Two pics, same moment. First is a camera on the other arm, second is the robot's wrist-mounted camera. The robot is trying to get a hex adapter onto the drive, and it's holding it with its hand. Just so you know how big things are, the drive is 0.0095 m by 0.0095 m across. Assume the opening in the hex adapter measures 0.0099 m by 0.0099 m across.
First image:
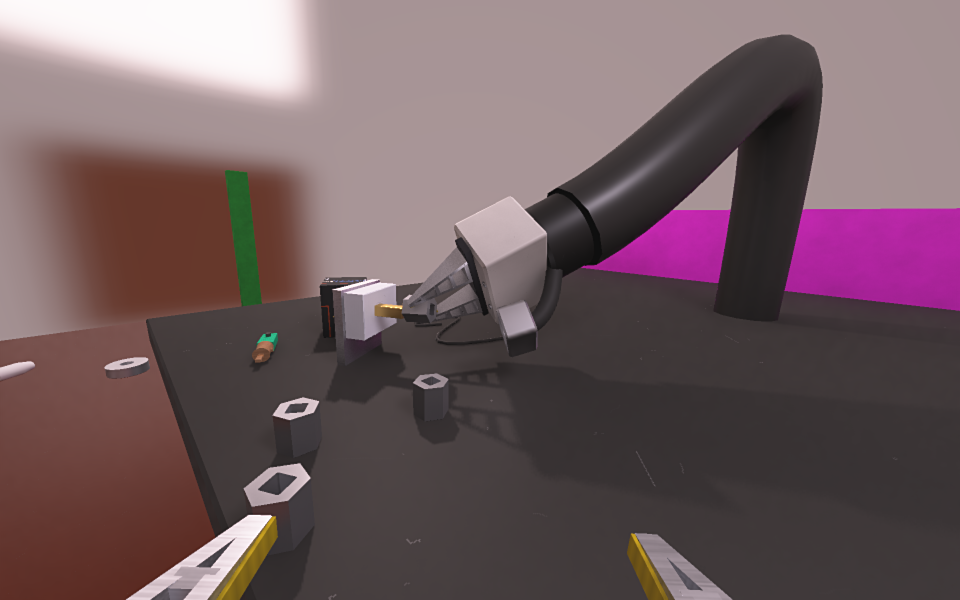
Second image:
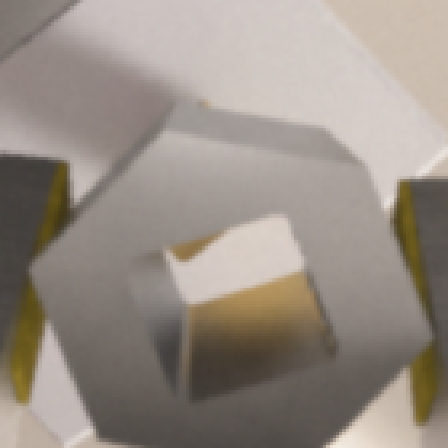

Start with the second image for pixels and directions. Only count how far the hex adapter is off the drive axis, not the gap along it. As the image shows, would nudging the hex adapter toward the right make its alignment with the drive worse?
Yes

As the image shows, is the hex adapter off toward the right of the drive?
Yes

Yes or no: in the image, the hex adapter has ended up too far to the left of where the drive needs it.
No

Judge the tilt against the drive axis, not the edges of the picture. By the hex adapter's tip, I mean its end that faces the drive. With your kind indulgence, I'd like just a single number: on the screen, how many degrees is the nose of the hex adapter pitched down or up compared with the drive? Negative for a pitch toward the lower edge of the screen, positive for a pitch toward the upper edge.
+2°

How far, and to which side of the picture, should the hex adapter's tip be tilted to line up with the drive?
2° to the right

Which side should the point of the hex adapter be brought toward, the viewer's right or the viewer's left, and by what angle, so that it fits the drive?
The viewer's right, 2°

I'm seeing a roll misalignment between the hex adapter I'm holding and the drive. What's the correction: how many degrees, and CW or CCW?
22° CCW

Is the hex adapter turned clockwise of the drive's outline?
Yes.

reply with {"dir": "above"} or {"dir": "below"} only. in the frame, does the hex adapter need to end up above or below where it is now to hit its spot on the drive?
{"dir": "above"}
